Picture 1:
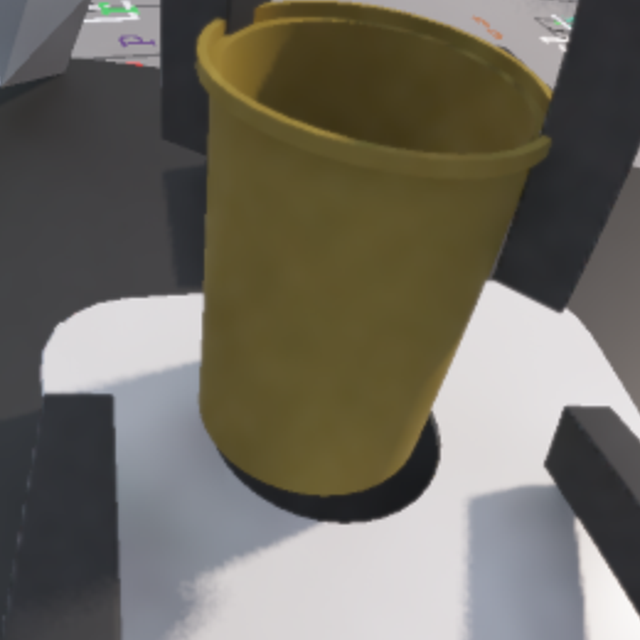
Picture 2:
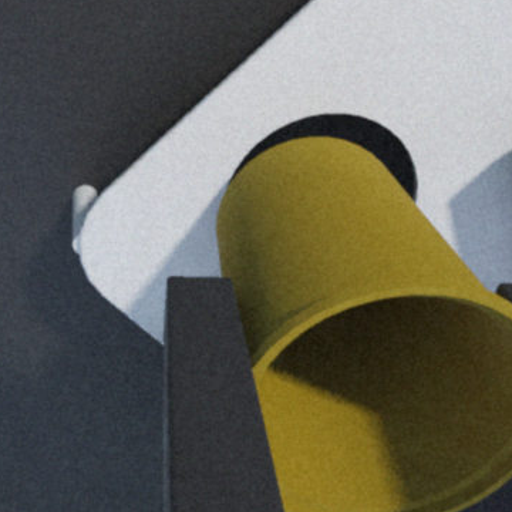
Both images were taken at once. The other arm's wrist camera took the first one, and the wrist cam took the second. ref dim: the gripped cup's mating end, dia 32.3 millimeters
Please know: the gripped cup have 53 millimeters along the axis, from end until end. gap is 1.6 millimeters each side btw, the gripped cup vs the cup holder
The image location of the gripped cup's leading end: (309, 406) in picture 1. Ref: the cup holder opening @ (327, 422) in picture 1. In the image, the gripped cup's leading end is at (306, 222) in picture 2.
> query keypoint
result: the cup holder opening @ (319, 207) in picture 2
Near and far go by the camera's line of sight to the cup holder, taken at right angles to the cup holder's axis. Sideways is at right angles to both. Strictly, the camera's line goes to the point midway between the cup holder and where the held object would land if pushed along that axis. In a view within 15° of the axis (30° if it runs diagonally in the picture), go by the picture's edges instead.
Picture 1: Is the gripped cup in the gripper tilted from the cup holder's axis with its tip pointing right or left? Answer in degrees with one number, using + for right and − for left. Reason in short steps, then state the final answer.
Tip at (309, 406)
50 mm back along its center line: (378, 87)
If it were straight, that would be at (395, 97)
The difference has a component of 19.2 px left
At about 9.34 px/mm, that's 19.2 / 9.34 = 2.1 mm
Its rear end leans asin(2.1 / 50) = 2° that way, so its tip points right
Answer: 2

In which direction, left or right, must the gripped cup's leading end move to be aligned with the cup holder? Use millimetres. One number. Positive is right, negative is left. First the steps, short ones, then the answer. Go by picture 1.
Tip at (309, 406), cup holder at (327, 422)
Gap along the axis ≈ 3.0 mm
Pushed straight in, it lands at (305, 419)
Its miss has a component of 21.8 px left
Scale that way ≈ 6.77 px/mm
Offset = 21.8 / 6.77 = 3.2 mm
Answer: 3.2

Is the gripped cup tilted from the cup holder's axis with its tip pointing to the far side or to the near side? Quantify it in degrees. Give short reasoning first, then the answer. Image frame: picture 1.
Tip at (309, 406)
50 mm back along its center line: (378, 87)
If it were straight, that would be at (395, 97)
The difference has a component of 5.3 px to the far side
At about 3.92 px/mm, that's 5.3 / 3.92 = 1.4 mm
Its rear end leans asin(1.4 / 50) = 2° that way, so its tip points to the near side
Answer: near side, 2°

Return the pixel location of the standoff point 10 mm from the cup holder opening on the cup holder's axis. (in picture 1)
(343, 376)

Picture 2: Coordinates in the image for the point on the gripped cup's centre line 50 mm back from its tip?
(385, 408)

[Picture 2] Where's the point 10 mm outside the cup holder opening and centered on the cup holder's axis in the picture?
(334, 234)

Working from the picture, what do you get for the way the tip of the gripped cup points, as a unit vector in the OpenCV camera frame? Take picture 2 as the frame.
[-0.01, -0.55, 0.84]

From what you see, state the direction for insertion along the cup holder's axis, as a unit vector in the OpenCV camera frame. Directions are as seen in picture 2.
[-0.06, -0.56, 0.83]

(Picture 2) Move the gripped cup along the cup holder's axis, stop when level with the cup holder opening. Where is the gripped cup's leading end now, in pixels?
(302, 215)
